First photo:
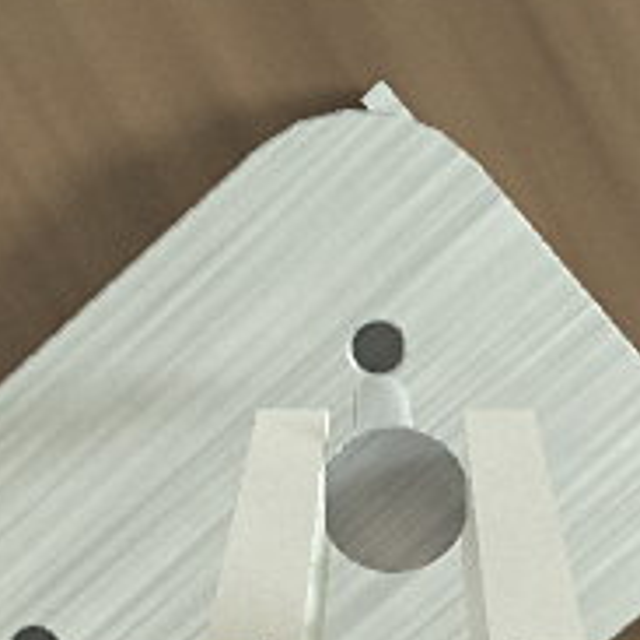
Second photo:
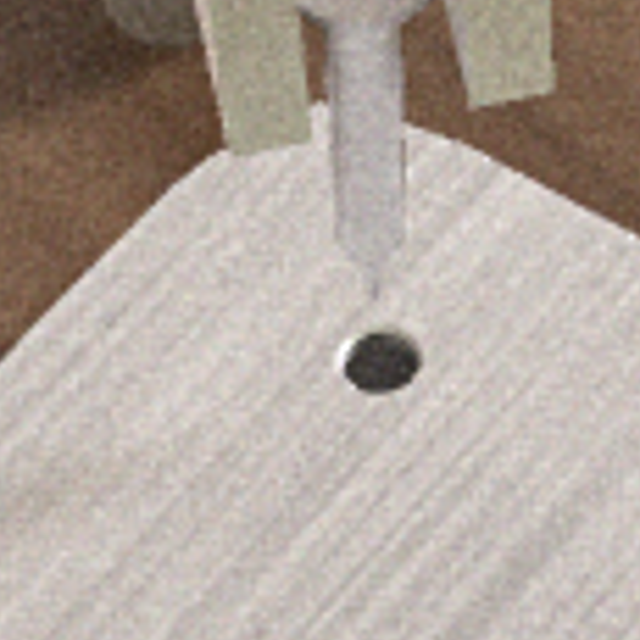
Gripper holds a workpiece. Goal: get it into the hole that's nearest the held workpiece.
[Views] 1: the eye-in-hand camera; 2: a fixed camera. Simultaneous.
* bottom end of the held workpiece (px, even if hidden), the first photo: (376, 381)
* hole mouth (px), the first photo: (377, 349)
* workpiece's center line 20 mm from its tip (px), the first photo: (384, 433)
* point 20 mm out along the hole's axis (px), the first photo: (377, 378)
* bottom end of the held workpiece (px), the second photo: (373, 293)
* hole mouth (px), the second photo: (379, 359)
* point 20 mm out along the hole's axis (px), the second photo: (359, 189)
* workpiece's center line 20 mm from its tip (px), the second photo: (366, 130)
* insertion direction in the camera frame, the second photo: [0.05, 0.67, 0.74]
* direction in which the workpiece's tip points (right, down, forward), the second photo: [-0.01, 0.62, 0.78]
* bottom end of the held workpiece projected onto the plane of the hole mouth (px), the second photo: (383, 379)
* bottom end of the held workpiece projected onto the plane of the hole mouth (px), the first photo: (377, 366)
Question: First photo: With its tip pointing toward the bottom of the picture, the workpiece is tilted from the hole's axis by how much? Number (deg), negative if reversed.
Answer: -4
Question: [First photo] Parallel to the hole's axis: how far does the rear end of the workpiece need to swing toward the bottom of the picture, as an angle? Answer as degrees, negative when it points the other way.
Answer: -4
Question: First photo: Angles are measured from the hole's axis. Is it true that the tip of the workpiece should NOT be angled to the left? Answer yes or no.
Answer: yes
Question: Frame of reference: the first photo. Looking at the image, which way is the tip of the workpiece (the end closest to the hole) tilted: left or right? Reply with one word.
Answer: left
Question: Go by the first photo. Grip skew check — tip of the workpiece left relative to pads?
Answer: yes
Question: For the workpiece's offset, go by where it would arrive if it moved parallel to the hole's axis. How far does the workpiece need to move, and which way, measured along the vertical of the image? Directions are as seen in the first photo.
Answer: 1.9 mm toward the top
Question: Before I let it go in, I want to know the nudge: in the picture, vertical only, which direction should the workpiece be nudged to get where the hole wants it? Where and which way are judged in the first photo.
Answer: Up
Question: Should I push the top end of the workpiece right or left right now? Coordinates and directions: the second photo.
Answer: Left
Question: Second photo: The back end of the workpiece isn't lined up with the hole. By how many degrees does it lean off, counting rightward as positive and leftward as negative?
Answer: +3°
